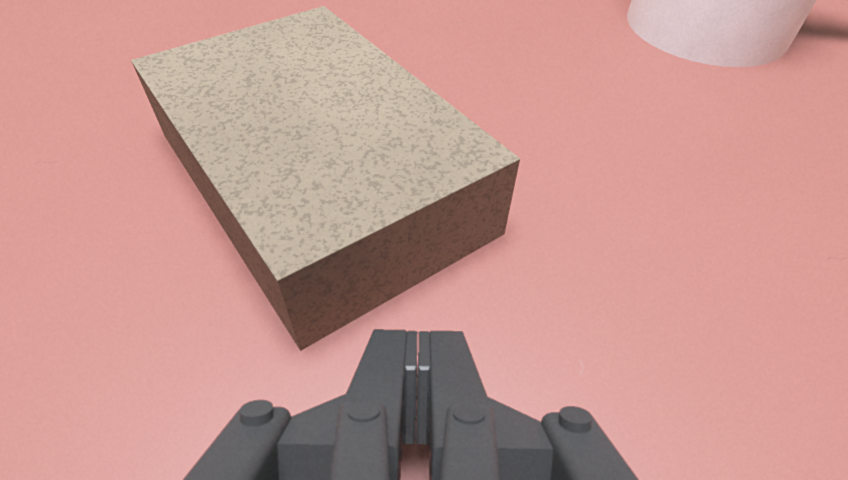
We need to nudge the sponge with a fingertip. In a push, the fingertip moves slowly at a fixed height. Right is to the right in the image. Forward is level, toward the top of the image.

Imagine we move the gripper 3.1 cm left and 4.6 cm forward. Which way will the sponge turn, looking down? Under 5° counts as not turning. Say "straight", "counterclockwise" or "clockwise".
clockwise

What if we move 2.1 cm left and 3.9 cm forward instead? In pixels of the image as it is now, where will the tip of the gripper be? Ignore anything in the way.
(341, 229)

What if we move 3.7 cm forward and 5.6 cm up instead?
(422, 33)
